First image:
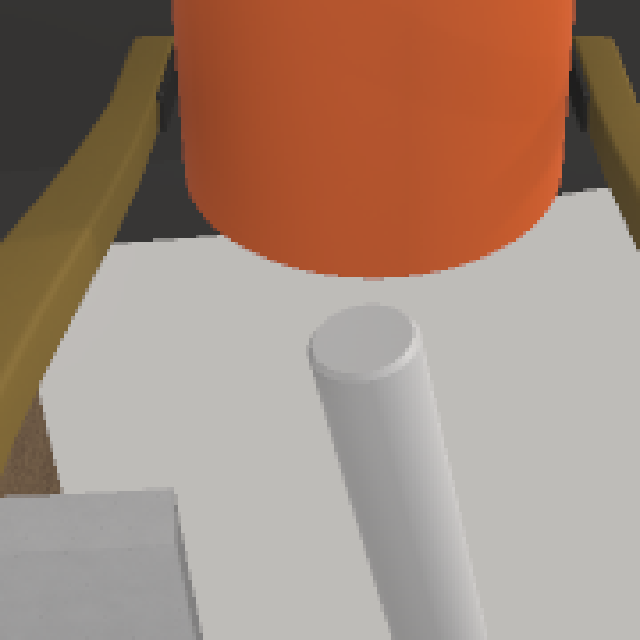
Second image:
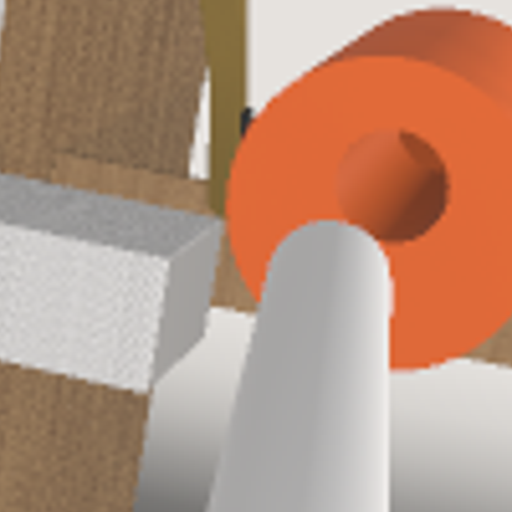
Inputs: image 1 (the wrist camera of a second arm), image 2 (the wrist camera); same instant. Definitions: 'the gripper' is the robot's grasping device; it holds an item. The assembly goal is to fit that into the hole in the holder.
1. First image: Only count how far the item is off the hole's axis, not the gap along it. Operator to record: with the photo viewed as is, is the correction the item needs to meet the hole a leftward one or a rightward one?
Rightward
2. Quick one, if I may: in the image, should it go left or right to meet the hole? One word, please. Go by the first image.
right
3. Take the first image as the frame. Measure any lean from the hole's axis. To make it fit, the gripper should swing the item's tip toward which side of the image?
Right
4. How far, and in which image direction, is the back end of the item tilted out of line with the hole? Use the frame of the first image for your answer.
10° to the right
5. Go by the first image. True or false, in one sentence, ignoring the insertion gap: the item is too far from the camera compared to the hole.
True, it is too far from the camera.
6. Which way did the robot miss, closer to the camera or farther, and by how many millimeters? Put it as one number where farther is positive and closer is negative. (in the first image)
+5.6 mm
